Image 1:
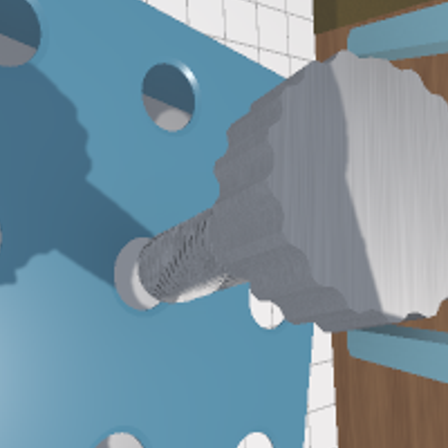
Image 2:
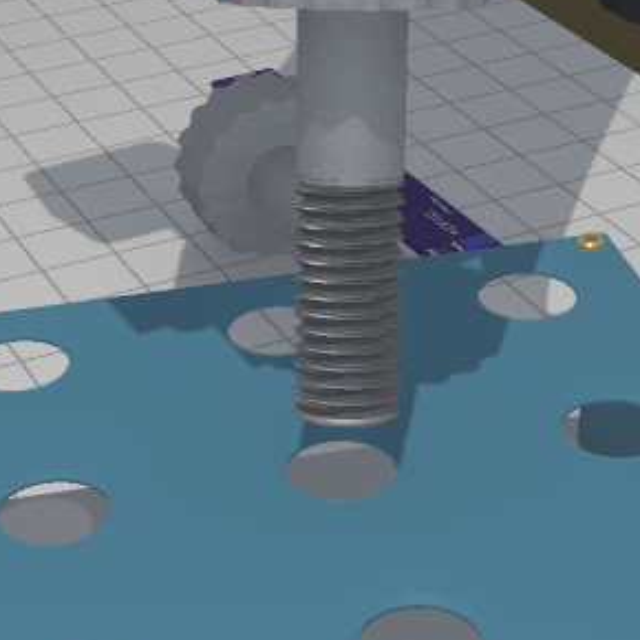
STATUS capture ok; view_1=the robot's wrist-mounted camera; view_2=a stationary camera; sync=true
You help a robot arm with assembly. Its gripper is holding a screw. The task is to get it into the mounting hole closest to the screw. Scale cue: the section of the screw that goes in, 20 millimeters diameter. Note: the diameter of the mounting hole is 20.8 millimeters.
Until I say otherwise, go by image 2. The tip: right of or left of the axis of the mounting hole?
right
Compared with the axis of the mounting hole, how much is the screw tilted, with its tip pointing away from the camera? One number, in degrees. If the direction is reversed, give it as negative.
-18
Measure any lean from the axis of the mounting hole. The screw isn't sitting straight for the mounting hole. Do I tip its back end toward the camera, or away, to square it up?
Toward
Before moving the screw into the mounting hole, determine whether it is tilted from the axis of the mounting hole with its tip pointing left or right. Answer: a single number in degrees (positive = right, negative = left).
-1
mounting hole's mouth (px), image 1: (146, 273)
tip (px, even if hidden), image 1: (169, 268)
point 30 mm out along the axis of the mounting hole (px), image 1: (218, 271)
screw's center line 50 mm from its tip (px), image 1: (260, 231)
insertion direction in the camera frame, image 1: [-0.75, 0.09, 0.65]
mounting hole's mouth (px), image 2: (341, 464)
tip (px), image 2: (346, 415)
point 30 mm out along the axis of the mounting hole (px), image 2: (339, 324)
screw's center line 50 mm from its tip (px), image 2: (350, 141)
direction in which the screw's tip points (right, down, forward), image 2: [-0.01, 0.96, 0.27]
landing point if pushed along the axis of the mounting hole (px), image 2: (346, 463)
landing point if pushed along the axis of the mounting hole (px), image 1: (146, 269)
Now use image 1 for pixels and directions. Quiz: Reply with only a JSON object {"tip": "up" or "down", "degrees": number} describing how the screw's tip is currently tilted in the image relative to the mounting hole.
{"tip": "down", "degrees": 8}
